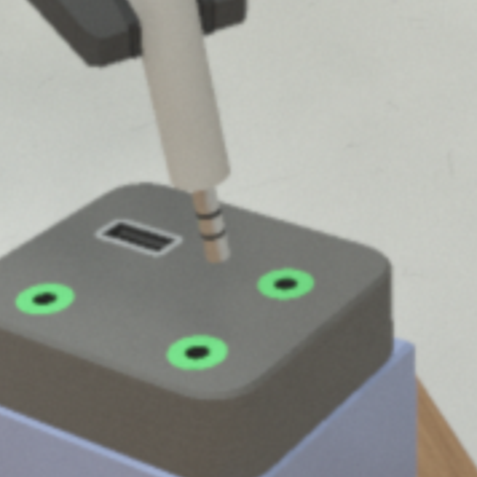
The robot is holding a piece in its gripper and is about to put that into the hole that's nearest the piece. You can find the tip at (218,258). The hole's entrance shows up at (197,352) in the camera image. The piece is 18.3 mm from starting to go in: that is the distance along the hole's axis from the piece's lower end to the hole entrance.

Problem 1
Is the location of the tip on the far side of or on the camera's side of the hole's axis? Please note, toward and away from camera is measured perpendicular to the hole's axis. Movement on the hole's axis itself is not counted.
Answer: Camera's side
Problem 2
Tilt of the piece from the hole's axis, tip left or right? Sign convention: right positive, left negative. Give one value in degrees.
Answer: 6.1
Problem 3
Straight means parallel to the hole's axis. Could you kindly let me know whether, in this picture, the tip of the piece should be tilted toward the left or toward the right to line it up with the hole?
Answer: The tip should be tilted toward the left.
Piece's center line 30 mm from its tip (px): (177,72)
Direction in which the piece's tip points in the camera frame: [0.10, 0.82, 0.57]
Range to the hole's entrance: 24.3 cm
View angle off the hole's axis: 56.6°
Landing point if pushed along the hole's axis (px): (227,363)
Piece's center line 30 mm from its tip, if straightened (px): (201,66)
